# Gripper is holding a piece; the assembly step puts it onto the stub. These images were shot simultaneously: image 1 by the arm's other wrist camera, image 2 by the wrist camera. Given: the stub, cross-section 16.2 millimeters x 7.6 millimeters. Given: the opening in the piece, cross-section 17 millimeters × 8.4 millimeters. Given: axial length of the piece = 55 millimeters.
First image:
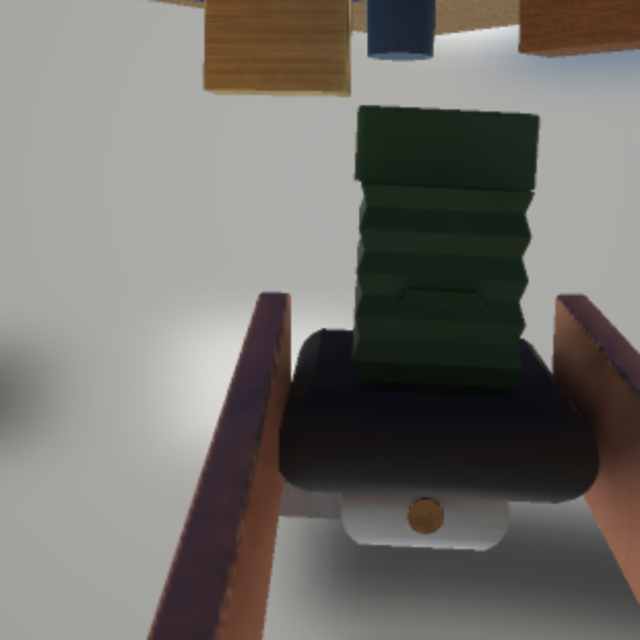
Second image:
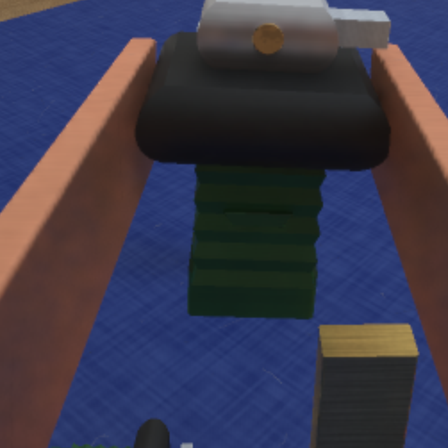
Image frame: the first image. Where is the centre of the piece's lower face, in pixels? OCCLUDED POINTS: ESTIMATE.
(444, 109)
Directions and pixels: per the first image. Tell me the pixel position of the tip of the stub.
(279, 93)
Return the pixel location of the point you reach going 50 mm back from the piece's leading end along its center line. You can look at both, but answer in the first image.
(422, 488)
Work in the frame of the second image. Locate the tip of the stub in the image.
(367, 340)
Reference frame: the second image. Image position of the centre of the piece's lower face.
(250, 294)
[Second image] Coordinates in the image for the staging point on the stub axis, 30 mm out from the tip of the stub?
(384, 191)
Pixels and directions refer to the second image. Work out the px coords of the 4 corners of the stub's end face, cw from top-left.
(318, 325), (409, 323), (419, 355), (323, 357)
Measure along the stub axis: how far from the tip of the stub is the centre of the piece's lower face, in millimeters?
1 mm
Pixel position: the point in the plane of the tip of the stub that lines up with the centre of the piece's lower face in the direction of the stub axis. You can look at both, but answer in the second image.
(250, 299)
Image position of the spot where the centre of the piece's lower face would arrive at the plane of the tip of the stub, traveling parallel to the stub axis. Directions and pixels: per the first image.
(444, 102)
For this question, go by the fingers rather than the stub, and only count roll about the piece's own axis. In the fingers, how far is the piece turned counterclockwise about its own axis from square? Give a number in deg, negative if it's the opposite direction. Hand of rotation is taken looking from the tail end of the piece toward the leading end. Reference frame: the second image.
1.5
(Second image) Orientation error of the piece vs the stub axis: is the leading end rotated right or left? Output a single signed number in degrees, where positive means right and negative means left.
-1.5
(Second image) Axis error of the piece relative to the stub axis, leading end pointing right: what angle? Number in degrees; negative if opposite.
-1.5
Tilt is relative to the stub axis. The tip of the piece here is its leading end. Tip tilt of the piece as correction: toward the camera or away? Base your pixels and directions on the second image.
As correction, the tip should be tilted 4.2° away from the camera.
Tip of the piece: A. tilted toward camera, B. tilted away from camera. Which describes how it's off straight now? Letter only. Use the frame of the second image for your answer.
A
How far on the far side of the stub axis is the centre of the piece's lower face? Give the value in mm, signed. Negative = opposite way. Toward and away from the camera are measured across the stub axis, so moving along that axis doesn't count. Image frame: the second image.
8
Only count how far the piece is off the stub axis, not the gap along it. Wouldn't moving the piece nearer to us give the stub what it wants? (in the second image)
Yes
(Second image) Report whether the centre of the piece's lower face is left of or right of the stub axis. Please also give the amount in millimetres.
left, 21 mm
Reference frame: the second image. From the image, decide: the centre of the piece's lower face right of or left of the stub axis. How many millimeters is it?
left, 21 mm
